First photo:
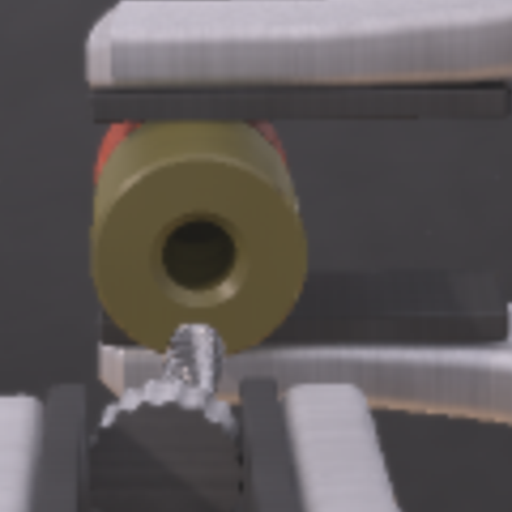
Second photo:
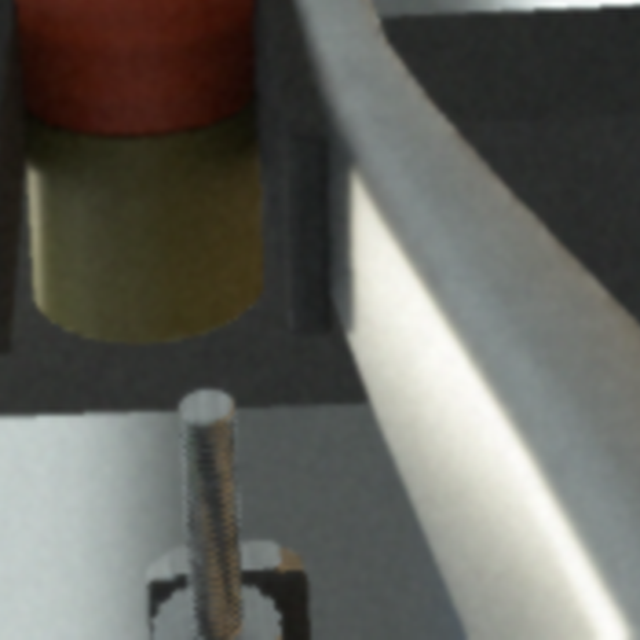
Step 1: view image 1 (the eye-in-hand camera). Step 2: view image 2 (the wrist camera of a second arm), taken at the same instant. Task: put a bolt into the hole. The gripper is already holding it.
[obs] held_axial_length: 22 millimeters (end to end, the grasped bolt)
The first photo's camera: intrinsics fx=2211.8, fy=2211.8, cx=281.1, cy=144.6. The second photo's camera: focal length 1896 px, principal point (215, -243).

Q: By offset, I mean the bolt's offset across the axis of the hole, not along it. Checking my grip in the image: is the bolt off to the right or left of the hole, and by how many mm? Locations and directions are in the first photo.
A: Left, 0.7 mm

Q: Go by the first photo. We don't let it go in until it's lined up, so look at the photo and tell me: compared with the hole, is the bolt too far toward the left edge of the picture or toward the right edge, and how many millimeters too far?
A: Toward the left edge, 0.7 mm

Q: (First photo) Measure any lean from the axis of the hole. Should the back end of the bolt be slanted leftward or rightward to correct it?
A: It should be slanted rightward.

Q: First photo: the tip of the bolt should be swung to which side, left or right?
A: left

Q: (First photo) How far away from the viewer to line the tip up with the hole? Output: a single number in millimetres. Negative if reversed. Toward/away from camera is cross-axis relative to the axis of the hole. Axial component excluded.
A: -3.6

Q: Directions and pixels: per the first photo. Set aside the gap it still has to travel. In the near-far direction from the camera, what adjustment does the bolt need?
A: Move it nearer the camera.

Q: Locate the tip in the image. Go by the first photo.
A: (196, 349)

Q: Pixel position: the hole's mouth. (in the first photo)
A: (199, 259)

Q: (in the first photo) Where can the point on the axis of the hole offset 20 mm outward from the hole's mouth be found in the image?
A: (208, 351)

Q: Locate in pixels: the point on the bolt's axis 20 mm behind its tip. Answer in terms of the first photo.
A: (167, 461)

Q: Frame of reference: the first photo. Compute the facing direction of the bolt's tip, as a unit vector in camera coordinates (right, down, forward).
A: [0.05, -0.25, 0.97]

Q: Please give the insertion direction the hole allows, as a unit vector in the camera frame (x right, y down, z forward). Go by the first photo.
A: [-0.06, -0.24, 0.97]

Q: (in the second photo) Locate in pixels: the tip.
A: (207, 405)

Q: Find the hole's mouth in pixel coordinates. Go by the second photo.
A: (149, 290)

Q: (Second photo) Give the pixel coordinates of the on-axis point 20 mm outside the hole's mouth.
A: (162, 555)

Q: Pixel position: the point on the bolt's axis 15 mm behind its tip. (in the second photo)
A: (214, 584)

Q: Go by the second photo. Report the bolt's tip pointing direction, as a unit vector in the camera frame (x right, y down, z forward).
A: [-0.04, -0.96, -0.29]

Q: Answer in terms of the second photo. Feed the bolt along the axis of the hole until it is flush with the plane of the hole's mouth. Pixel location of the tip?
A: (202, 283)

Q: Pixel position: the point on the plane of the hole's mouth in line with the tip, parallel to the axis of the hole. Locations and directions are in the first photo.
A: (193, 307)
